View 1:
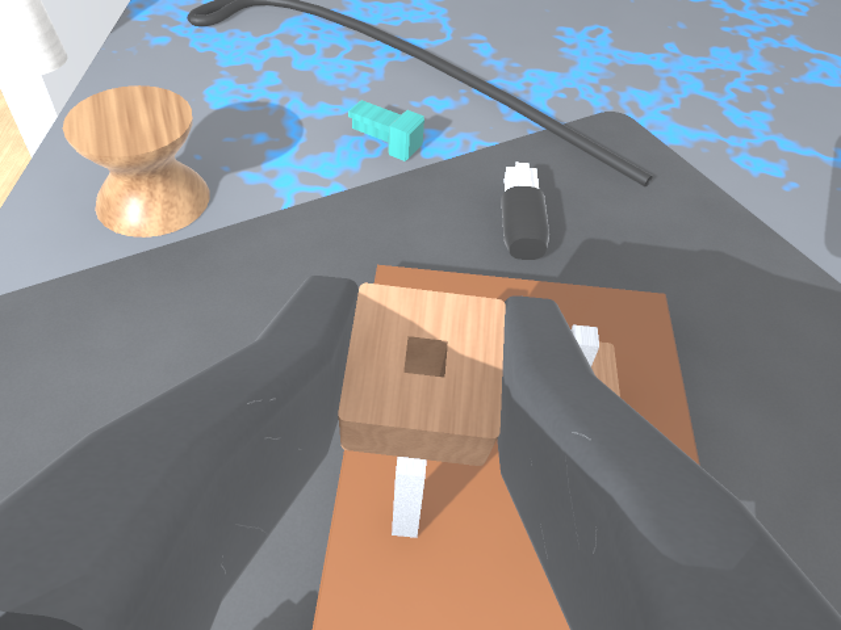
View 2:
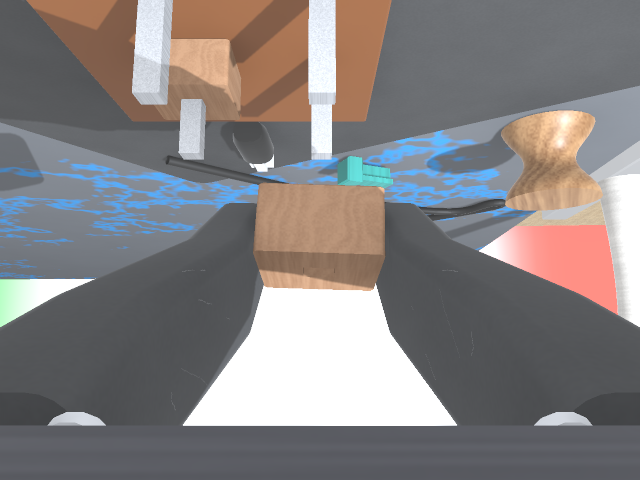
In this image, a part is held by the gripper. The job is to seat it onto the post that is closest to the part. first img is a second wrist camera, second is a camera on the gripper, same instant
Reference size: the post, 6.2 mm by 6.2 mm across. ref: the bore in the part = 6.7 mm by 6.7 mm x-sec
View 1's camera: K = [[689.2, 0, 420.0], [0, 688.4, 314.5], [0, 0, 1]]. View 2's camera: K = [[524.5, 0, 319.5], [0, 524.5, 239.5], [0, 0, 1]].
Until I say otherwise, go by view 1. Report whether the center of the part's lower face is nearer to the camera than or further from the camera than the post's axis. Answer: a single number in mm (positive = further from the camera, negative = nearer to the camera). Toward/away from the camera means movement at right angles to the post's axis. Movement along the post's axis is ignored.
-0.1
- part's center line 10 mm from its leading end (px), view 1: [424, 368]
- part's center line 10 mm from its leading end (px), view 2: [319, 252]
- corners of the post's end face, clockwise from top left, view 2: [308, 92], [335, 92], [335, 104], [309, 104]
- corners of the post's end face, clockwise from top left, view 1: [398, 447], [427, 450], [425, 476], [395, 473]
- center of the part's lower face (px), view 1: [419, 391]
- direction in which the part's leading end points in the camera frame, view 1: [-0.07, 0.49, 0.87]
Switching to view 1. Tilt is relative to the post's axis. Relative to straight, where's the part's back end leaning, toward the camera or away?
It's leaning toward the camera.
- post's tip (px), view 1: [411, 461]
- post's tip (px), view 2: [322, 98]
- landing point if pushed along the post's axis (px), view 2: [321, 98]
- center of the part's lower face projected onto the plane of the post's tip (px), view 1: [412, 462]
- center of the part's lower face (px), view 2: [321, 210]
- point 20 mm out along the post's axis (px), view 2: [322, 182]
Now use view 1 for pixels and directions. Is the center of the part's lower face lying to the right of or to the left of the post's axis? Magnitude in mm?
0.2 mm right
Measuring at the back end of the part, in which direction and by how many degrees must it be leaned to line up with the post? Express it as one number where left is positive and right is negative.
+2°
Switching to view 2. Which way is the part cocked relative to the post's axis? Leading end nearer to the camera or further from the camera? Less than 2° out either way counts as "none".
further
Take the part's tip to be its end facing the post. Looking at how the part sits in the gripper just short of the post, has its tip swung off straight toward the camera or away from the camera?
Its tip has swung 11° away from the camera.
